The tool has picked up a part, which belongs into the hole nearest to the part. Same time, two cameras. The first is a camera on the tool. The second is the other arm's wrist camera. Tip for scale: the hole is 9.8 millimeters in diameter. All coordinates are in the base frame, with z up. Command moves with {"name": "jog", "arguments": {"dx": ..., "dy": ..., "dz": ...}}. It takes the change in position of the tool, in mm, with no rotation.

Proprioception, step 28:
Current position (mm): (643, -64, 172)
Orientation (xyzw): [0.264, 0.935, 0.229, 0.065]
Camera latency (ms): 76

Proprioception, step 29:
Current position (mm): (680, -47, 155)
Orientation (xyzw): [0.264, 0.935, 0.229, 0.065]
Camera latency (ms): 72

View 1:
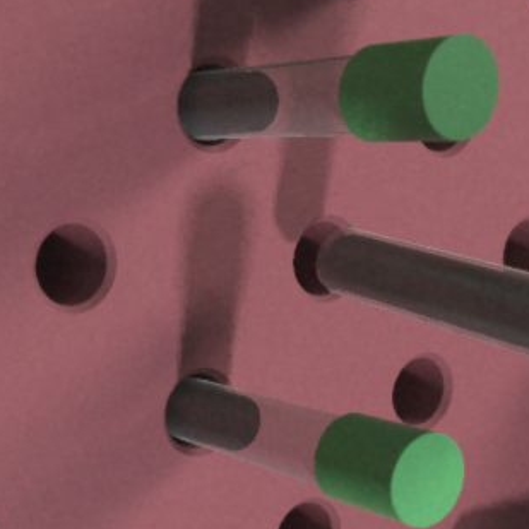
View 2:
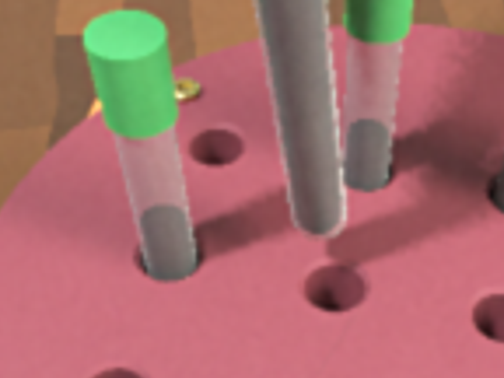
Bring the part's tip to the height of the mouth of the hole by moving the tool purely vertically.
{"name": "jog", "arguments": {"dx": 0, "dy": 0, "dz": -9}}
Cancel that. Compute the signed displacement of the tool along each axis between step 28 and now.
(37, 17, -17)
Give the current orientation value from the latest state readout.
[0.264, 0.935, 0.229, 0.065]
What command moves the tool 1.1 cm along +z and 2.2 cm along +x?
{"name": "jog", "arguments": {"dx": 22, "dy": 0, "dz": 11}}
